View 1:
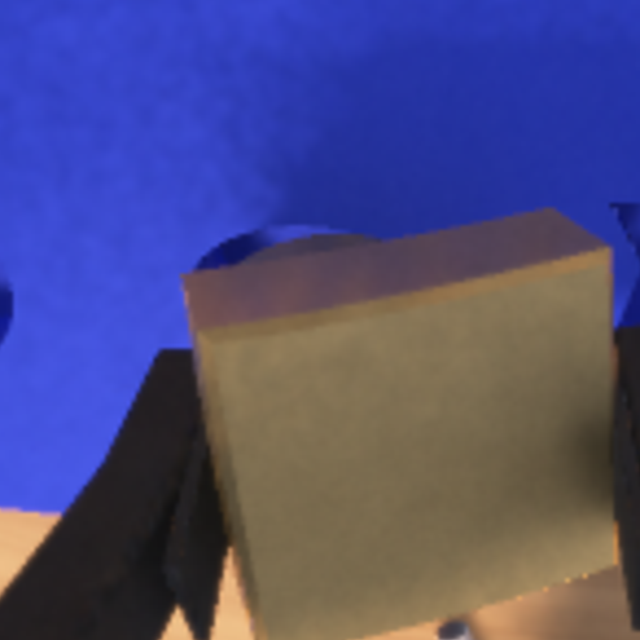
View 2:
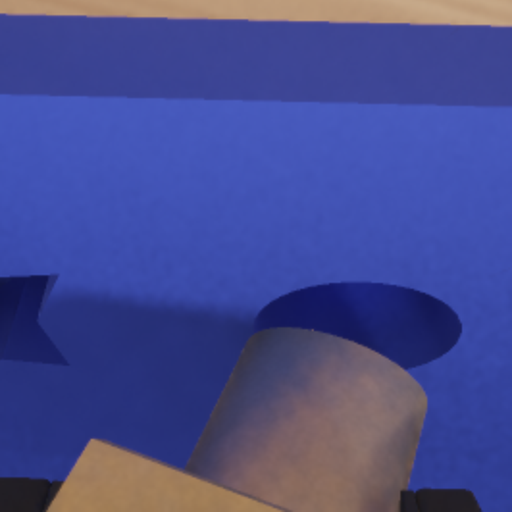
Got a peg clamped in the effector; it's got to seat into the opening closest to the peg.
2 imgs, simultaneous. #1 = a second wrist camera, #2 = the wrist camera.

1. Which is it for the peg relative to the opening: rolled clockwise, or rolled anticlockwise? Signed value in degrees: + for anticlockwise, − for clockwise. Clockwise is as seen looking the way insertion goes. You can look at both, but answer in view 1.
0
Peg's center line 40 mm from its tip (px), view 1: (415, 445)
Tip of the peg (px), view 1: (316, 290)
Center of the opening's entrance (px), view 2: (357, 330)
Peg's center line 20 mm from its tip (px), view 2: (286, 503)
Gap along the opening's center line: 6 mm
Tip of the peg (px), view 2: (333, 375)
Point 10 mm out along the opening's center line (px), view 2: (364, 389)
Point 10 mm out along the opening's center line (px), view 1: (285, 323)
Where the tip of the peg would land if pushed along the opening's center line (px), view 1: (321, 273)
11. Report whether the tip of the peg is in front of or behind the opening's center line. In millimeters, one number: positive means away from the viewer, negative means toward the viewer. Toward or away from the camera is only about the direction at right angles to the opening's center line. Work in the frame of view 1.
-4
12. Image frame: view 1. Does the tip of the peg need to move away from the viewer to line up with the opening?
Yes
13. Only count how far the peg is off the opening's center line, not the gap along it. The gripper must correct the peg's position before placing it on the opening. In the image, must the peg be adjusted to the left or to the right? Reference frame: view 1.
To the left
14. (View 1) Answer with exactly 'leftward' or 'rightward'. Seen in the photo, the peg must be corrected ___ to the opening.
leftward
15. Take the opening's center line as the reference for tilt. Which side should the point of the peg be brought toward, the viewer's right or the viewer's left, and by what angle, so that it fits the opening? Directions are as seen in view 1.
The viewer's right, 19°
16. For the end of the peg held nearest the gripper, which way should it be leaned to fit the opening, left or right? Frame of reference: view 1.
left
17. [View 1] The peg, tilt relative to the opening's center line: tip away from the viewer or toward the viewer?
Away
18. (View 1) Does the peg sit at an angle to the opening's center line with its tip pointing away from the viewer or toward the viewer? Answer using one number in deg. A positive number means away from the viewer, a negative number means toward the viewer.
8
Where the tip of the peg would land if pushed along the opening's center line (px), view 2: (330, 341)
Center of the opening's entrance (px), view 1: (297, 291)
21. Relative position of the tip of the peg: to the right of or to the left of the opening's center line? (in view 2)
Left
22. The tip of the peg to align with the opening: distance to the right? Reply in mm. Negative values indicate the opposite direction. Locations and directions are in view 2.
4
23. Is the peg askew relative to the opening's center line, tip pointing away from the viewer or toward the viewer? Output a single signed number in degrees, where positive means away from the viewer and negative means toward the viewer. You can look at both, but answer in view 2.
4
